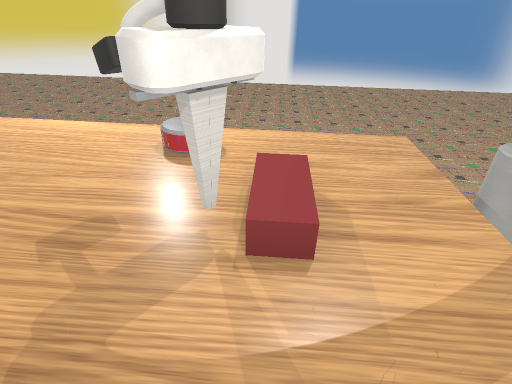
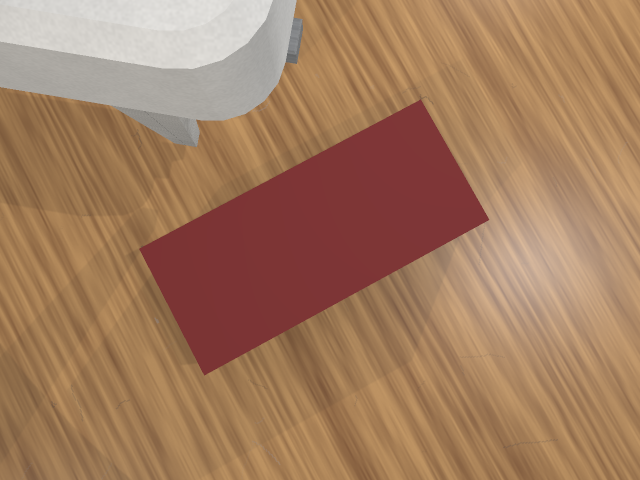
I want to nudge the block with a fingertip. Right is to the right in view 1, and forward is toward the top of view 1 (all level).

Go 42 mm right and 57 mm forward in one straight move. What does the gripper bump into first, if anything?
The block
